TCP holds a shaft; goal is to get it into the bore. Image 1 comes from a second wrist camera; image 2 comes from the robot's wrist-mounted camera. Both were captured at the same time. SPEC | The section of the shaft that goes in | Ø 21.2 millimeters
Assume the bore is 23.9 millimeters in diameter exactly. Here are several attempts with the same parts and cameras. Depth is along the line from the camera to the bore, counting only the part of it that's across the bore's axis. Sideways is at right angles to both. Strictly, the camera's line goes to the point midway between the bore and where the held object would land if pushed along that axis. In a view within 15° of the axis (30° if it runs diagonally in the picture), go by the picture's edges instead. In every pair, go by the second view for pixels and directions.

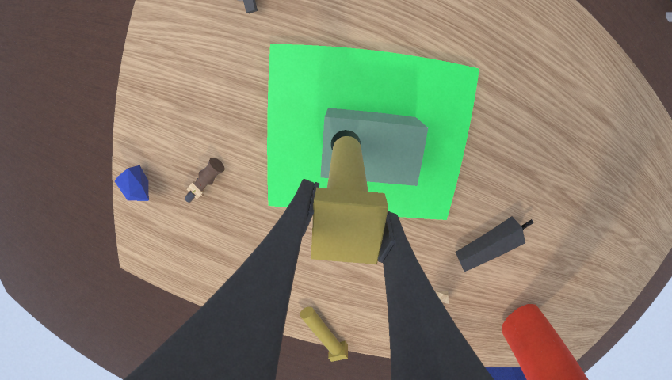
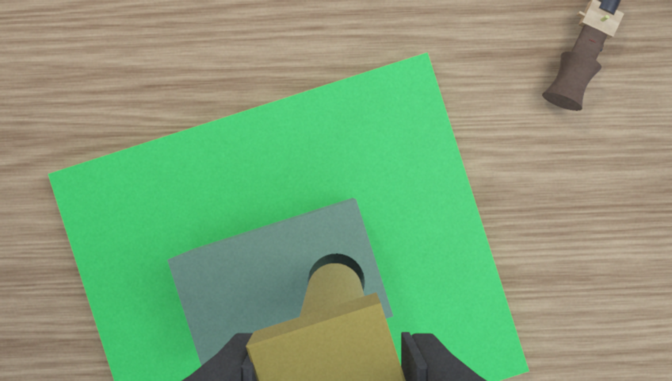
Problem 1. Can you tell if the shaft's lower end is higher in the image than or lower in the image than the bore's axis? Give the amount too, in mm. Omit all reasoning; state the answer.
lower, 0.8 mm
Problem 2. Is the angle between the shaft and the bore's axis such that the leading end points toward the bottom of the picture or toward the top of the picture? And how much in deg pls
0°
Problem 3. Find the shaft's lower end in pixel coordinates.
x=334, y=290
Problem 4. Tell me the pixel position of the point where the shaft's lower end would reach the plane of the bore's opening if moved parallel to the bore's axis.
x=334, y=283

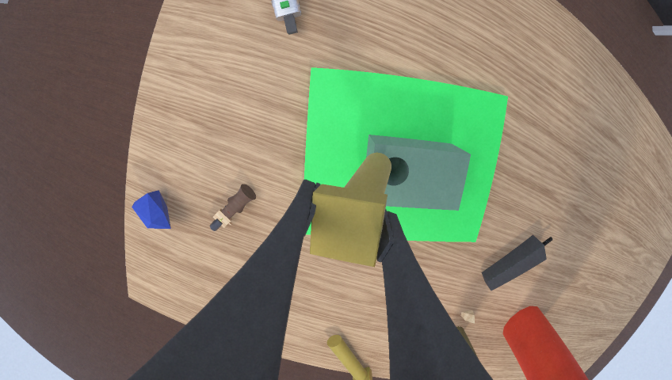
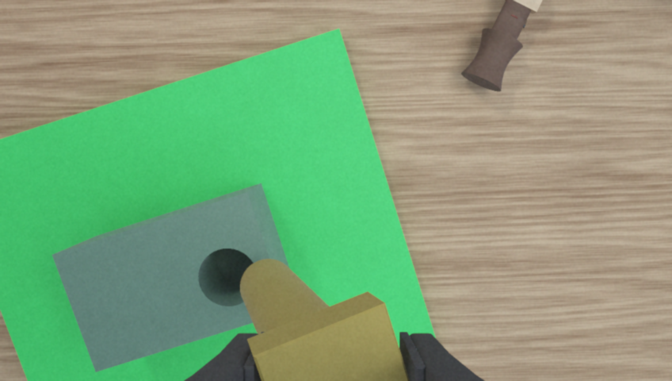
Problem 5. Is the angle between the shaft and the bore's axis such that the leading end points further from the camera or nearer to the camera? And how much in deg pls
further, 11°
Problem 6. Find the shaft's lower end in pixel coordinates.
x=267, y=286
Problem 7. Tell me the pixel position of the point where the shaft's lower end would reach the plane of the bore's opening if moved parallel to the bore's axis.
x=270, y=279

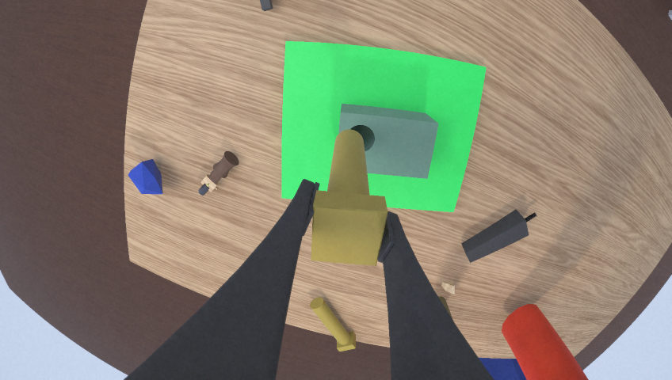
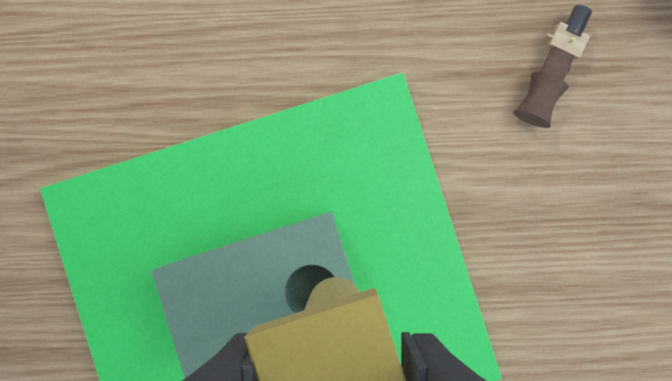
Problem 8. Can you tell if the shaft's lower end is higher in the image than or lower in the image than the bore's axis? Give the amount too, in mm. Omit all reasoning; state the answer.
lower, 0.6 mm
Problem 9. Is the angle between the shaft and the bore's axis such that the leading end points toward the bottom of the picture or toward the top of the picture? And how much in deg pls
down, 2°
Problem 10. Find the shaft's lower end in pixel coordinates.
x=335, y=304
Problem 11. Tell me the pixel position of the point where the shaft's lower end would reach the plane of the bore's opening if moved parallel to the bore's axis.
x=335, y=293

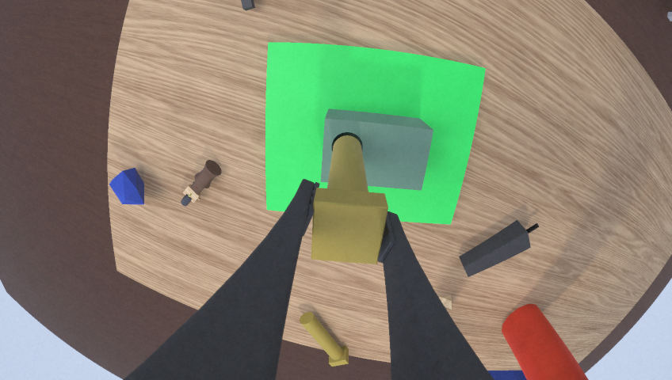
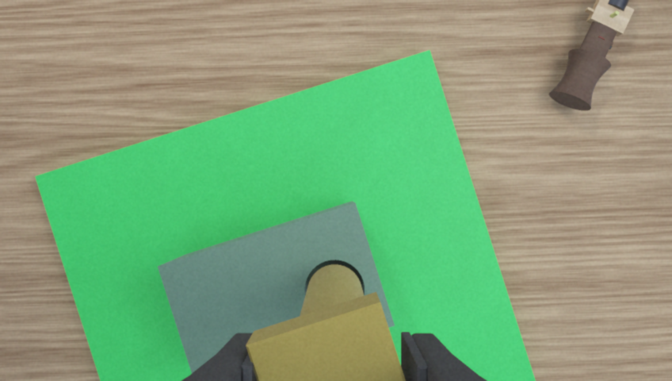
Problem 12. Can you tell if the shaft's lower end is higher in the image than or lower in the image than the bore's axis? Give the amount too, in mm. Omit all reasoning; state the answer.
0.0 mm
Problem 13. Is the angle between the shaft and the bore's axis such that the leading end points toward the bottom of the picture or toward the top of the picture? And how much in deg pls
0°
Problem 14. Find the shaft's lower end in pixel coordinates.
x=334, y=291
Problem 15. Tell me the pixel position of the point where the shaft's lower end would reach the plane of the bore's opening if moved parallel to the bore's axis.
x=334, y=289
